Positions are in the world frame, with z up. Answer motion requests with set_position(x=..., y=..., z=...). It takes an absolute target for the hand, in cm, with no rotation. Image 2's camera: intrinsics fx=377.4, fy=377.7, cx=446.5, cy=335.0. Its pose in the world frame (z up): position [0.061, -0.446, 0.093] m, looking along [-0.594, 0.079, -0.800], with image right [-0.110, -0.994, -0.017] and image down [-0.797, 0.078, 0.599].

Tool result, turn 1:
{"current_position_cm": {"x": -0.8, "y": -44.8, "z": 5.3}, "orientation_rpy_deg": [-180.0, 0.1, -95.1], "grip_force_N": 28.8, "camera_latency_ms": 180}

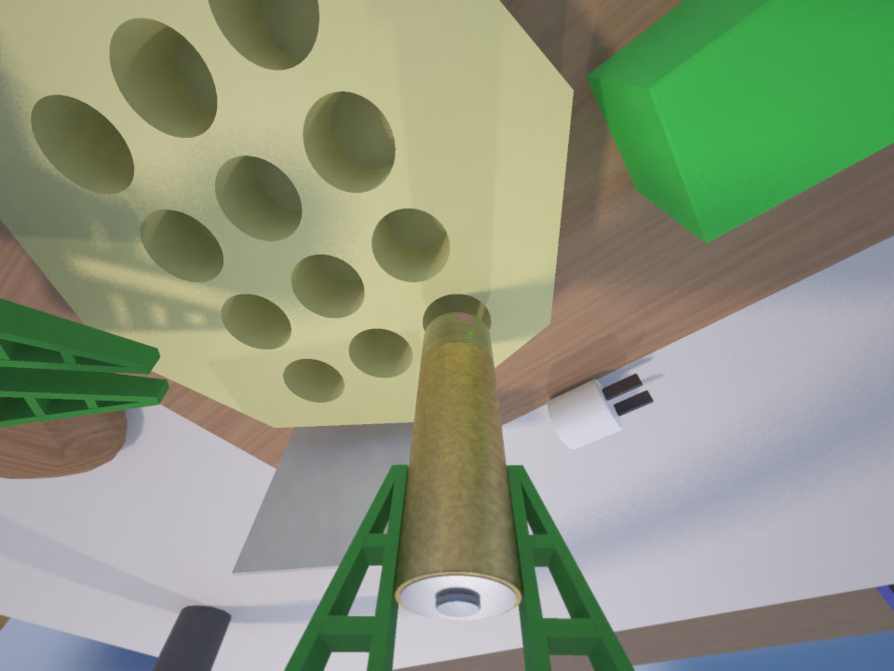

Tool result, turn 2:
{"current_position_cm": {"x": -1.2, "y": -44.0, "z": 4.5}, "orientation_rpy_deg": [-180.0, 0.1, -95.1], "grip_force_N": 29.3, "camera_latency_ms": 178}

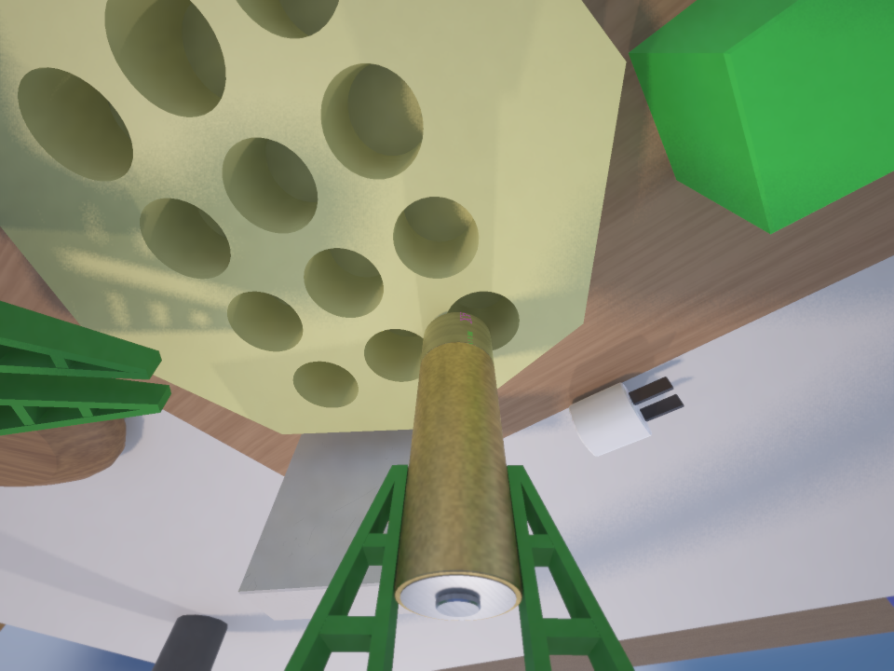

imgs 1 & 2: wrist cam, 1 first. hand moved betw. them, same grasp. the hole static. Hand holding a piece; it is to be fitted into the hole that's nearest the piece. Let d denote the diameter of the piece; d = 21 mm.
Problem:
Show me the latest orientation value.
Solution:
[-180.0, 0.1, -95.1]

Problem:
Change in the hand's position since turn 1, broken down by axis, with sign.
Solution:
{"x": -0.4, "y": 0.8, "z": -0.8}

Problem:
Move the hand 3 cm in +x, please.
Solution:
set_position(x=1.8, y=-44.0, z=4.5)
